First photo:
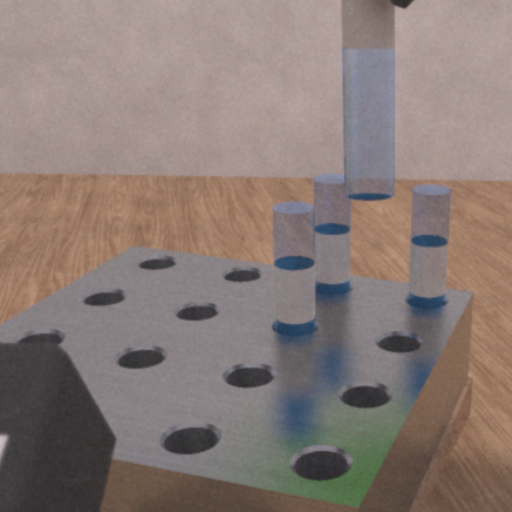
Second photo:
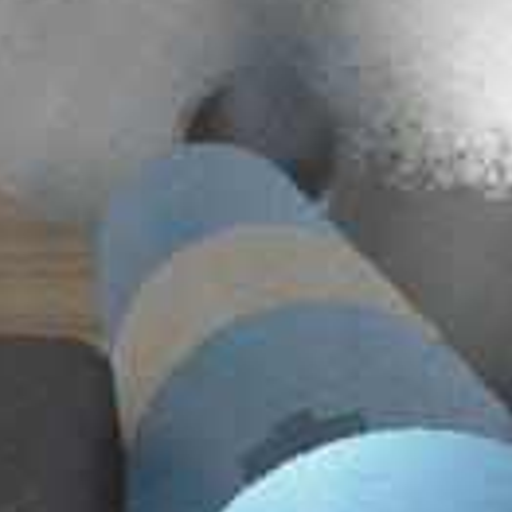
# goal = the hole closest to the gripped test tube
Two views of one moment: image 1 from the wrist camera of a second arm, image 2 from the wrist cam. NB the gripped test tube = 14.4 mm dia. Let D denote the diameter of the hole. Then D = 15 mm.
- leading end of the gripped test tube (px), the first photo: (369, 196)
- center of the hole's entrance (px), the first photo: (365, 394)
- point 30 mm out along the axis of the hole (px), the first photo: (366, 307)
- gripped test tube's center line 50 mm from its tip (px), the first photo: (368, 14)
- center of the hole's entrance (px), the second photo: (258, 154)
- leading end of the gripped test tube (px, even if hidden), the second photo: (206, 248)
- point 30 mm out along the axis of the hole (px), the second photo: (245, 189)
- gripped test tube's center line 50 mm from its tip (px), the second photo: (286, 419)
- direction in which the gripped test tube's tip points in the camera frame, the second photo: [-0.12, -0.12, 0.99]
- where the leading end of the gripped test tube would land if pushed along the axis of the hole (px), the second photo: (246, 154)
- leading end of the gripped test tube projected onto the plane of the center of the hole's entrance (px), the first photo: (366, 396)
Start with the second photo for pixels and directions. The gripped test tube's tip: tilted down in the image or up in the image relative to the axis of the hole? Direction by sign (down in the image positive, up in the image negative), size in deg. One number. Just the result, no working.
0
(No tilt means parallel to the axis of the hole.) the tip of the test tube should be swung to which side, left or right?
right
